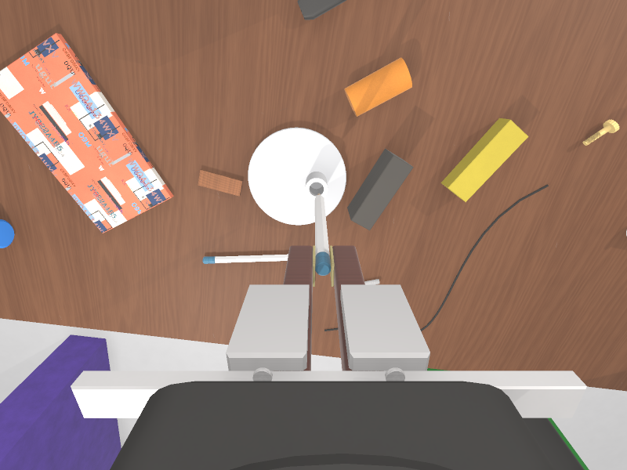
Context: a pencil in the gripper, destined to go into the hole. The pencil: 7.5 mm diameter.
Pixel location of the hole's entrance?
[316, 189]
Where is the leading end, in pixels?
[318, 193]
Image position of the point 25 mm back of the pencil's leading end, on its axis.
[319, 202]
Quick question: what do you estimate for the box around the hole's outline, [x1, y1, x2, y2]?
[309, 182, 323, 196]
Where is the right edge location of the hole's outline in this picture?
[323, 189]
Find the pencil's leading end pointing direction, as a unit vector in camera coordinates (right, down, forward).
[-0.01, -0.40, 0.91]
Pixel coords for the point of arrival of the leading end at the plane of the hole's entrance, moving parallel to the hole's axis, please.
[318, 191]
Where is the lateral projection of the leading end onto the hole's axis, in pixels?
[316, 191]
